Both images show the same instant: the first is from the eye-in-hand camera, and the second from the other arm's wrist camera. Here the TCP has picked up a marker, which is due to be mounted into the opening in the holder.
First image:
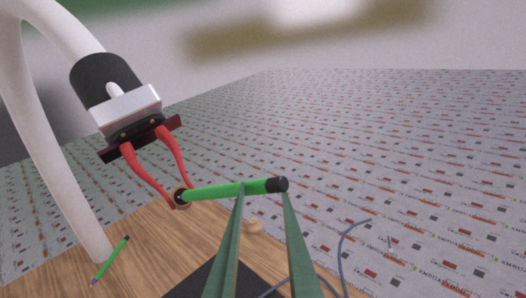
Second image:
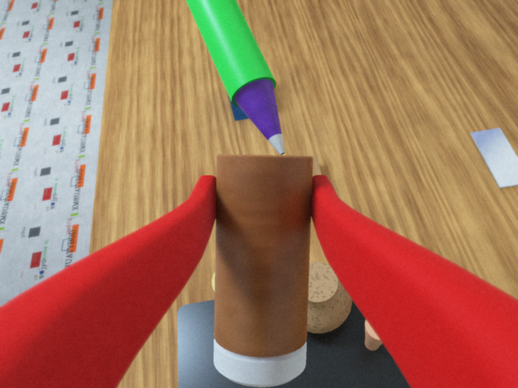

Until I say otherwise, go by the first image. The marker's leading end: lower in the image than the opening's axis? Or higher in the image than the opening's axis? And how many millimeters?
Lower, 1.0 mm

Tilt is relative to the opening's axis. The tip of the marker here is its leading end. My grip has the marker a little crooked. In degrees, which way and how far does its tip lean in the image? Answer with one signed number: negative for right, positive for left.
31.7°

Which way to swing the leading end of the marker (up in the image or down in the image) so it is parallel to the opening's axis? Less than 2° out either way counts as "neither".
neither

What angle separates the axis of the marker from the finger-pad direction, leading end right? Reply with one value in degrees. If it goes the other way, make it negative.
-47.0
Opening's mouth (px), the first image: [182, 196]
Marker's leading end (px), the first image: [178, 197]
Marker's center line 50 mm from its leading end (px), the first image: [206, 193]
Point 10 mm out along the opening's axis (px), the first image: [182, 195]
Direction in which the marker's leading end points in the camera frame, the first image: [-0.73, 0.18, 0.66]
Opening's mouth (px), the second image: [264, 155]
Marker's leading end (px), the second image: [282, 153]
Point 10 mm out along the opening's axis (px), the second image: [265, 112]
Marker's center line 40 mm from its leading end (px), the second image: [219, 18]
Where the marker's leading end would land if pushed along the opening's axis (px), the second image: [282, 155]
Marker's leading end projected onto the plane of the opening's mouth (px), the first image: [178, 197]

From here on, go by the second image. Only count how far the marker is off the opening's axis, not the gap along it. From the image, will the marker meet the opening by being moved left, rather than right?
Yes

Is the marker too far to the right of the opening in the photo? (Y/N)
Y
